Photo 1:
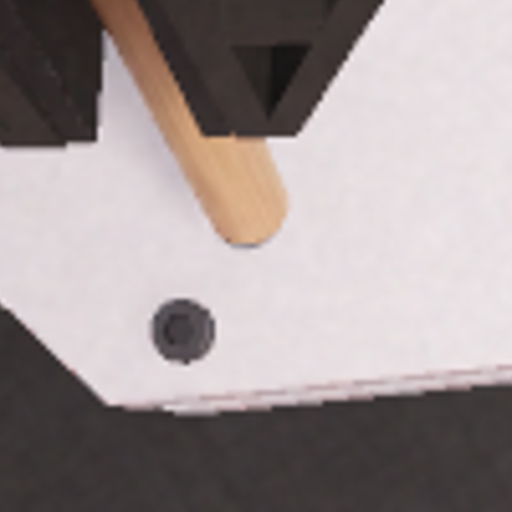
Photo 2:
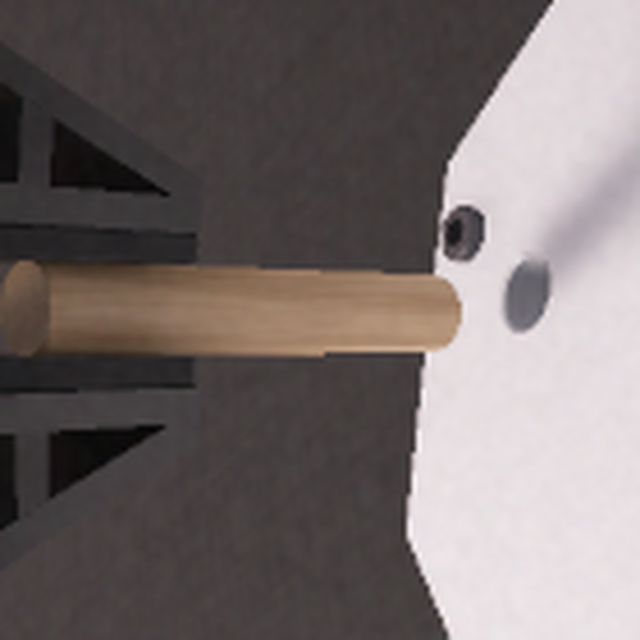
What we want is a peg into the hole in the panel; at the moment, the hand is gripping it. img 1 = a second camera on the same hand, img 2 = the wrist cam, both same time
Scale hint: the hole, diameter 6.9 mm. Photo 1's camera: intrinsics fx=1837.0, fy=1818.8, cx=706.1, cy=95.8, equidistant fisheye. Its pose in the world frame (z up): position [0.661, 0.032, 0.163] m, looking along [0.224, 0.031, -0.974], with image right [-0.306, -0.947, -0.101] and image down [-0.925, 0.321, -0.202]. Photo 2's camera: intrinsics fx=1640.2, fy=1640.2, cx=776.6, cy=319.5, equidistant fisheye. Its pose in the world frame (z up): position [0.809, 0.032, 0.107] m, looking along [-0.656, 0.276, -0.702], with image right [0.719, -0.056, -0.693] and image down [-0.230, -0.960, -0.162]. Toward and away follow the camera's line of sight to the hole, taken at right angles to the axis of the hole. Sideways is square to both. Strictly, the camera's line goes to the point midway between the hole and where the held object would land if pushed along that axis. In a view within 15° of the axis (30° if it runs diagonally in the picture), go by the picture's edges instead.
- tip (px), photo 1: (247, 205)
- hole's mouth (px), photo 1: (244, 205)
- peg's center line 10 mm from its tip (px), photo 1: (222, 152)
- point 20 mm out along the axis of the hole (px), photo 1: (151, 166)
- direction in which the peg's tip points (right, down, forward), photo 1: [-0.04, 0.44, 0.90]
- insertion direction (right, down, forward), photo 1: [0.10, 0.20, 0.97]
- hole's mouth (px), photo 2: (524, 292)
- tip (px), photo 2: (433, 313)
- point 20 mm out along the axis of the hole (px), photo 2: (334, 250)
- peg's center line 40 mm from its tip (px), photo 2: (50, 308)
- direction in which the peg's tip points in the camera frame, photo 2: [0.51, 0.00, 0.86]
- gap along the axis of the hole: 8.4 mm
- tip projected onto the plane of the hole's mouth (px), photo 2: (510, 328)
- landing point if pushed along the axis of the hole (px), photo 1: (282, 219)
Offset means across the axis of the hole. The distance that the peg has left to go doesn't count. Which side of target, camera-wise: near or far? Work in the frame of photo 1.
Near.
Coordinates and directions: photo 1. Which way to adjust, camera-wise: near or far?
Far.
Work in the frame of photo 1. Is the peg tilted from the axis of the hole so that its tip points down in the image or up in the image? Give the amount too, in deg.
down, 16°
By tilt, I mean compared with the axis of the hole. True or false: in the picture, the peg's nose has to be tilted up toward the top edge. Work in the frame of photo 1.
True
